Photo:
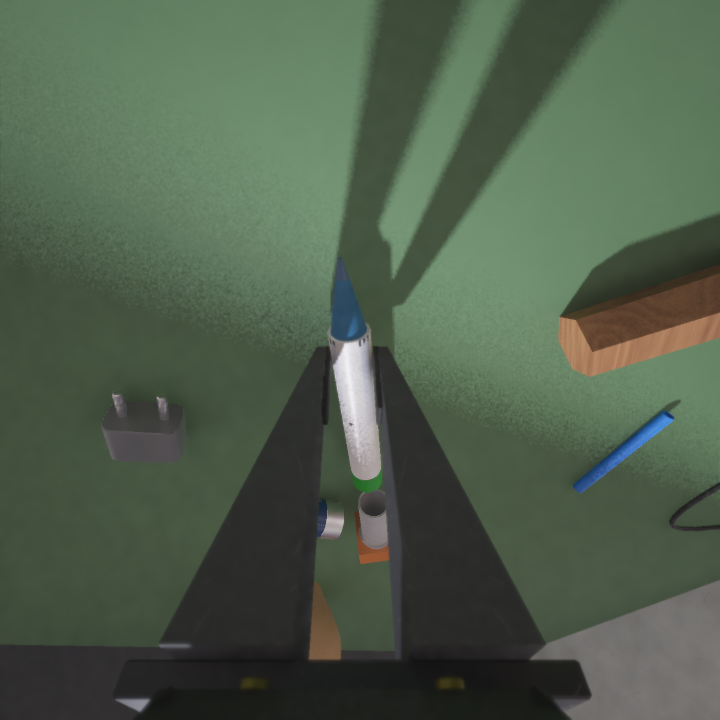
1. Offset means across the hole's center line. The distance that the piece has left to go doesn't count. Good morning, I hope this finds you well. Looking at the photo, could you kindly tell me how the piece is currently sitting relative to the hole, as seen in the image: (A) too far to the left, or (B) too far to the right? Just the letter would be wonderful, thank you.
A
